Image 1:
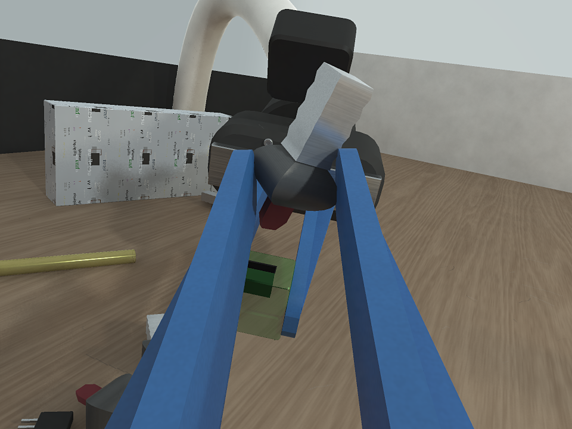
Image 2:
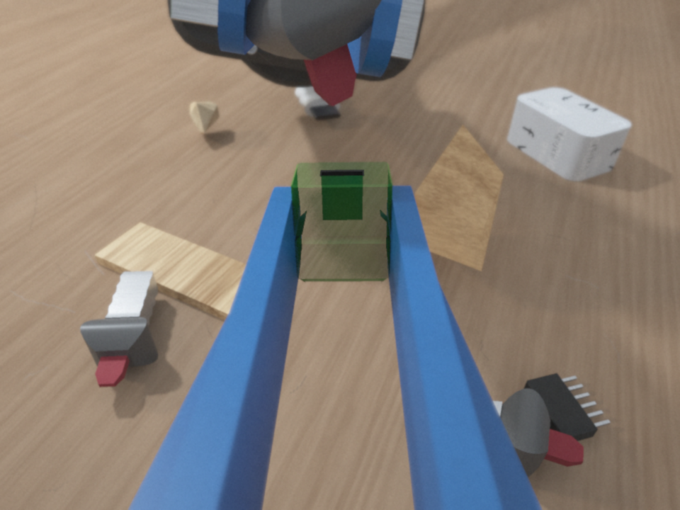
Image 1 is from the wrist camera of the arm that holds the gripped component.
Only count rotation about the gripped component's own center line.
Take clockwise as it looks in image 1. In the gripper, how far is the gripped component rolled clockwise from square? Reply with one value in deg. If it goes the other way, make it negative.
-28
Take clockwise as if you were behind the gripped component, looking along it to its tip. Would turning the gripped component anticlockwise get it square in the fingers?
no
